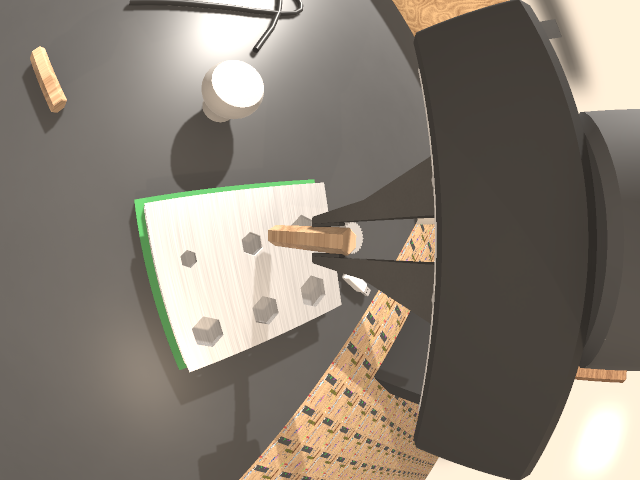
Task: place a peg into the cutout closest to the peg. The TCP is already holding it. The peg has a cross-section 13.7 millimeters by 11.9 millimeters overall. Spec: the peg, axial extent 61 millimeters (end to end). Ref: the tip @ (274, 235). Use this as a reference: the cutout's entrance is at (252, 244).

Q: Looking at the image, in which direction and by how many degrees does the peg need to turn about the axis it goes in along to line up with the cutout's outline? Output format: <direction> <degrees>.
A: counterclockwise 11
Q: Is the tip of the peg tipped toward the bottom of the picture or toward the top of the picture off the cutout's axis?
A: up
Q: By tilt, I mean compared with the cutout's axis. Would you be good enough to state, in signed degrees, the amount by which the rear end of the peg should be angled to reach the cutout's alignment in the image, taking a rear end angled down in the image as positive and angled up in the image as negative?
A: -4°
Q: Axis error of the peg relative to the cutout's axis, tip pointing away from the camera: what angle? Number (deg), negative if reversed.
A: -5
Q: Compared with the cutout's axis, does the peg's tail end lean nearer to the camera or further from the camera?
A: further
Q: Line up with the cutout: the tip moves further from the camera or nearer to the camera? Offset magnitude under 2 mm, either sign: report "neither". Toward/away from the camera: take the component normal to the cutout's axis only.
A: nearer
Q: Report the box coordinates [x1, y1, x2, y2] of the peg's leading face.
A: [268, 226, 281, 244]
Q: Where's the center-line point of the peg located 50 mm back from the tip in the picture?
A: (332, 240)
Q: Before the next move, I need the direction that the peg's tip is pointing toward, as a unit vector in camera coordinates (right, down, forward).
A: [-0.72, -0.06, 0.69]
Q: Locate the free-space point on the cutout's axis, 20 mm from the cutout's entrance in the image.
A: (266, 244)
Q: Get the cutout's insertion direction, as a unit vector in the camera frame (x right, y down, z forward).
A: [-0.65, 0.00, 0.76]
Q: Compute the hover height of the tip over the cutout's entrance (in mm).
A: 11.1 mm
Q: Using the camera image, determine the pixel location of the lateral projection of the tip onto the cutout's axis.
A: (259, 244)
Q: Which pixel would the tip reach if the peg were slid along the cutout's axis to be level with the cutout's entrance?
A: (266, 235)
